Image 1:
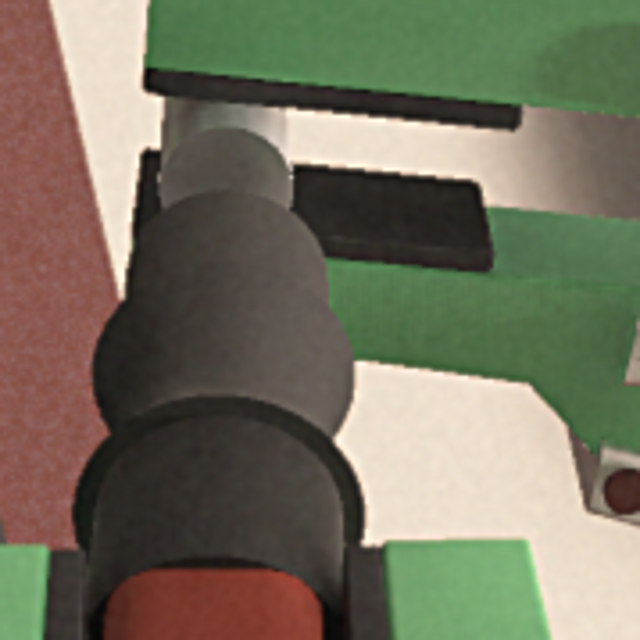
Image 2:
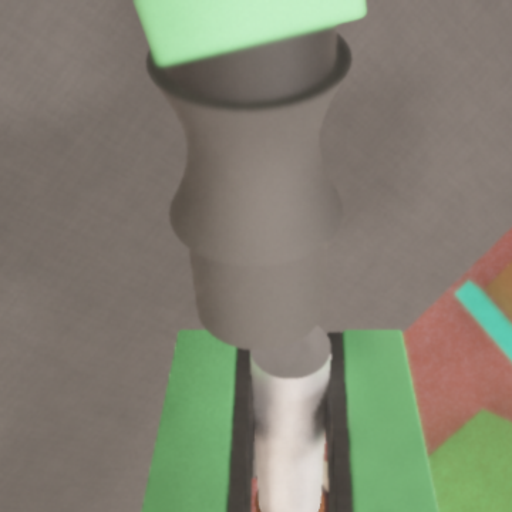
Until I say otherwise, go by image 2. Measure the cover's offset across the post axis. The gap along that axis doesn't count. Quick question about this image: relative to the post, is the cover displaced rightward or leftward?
It's displaced leftward.
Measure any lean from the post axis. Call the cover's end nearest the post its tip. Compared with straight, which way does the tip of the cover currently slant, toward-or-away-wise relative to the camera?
Toward the camera
